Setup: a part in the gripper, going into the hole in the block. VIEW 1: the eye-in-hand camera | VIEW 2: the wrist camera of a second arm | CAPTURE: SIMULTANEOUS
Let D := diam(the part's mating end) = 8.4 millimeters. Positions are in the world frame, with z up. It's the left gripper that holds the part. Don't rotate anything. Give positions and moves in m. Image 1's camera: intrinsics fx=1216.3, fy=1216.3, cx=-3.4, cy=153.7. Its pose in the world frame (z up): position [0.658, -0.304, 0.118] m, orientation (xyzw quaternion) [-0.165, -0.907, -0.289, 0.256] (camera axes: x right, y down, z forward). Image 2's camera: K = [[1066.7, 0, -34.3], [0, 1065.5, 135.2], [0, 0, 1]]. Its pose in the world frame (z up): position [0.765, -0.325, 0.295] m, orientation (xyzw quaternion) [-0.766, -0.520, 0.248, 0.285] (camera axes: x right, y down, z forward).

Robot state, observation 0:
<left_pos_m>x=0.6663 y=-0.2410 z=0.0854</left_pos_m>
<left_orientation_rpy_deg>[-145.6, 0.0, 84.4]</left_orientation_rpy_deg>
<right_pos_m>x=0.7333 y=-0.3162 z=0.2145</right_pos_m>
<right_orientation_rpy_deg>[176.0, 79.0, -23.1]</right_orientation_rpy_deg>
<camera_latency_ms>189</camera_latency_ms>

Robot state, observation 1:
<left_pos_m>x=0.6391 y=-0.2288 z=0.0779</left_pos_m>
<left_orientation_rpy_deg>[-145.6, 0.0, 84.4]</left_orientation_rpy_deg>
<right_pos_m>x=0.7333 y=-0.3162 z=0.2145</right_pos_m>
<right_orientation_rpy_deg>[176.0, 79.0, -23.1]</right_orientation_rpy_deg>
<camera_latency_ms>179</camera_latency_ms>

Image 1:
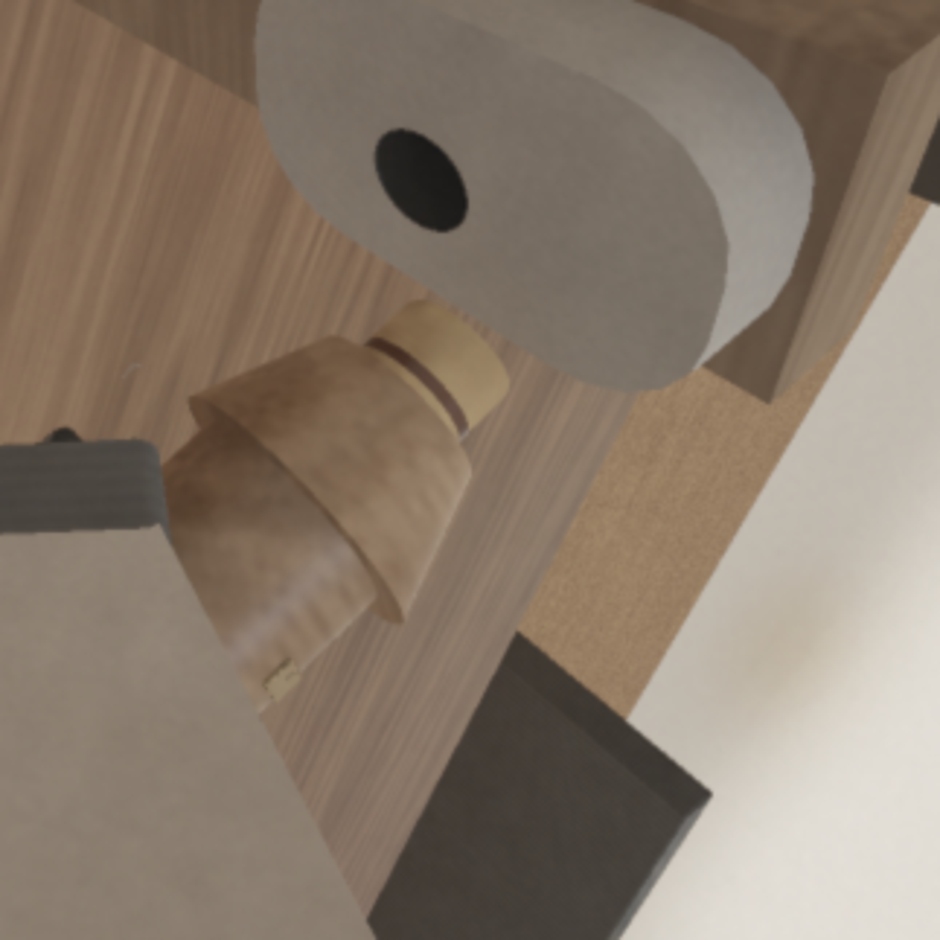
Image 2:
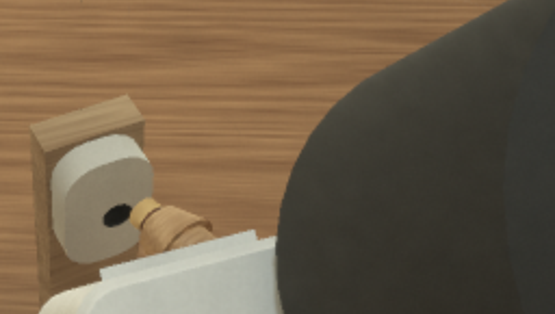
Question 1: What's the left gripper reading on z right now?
0.0779 m
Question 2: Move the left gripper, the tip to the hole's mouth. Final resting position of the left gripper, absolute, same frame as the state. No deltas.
x=0.6298 y=-0.2308 z=0.0666
